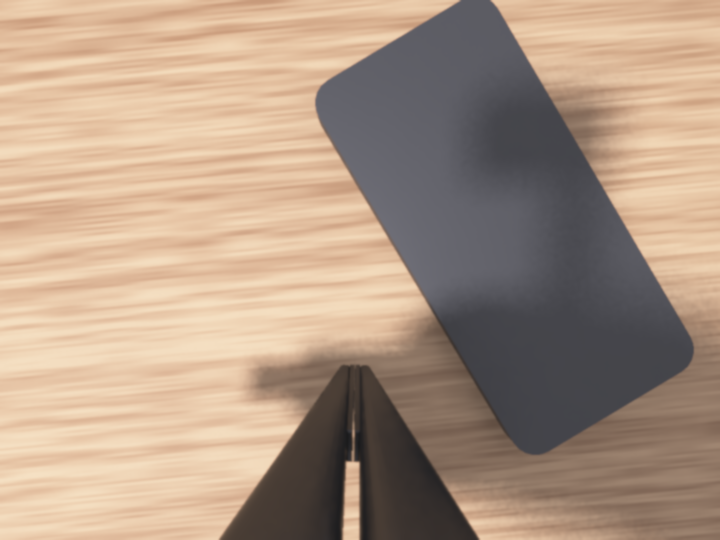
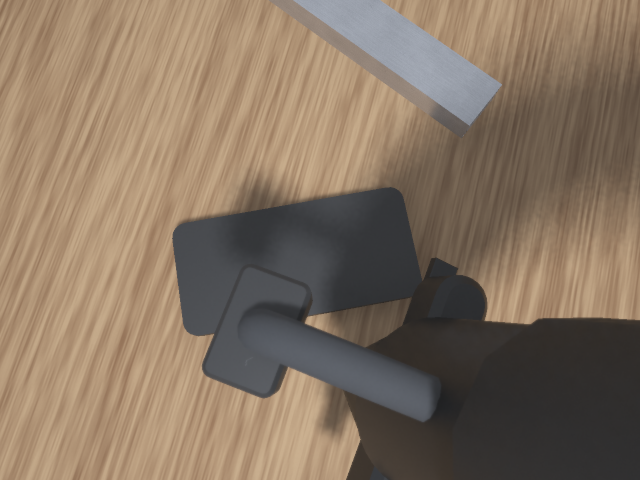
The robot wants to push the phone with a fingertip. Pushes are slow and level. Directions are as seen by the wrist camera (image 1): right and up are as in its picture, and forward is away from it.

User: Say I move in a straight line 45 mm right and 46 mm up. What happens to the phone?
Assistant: It slides along with almost no turn.

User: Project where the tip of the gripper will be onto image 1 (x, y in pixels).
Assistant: (484, 243)

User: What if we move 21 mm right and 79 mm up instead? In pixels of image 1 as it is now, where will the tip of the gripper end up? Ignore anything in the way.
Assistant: (416, 147)

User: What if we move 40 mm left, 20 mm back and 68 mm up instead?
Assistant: (217, 164)
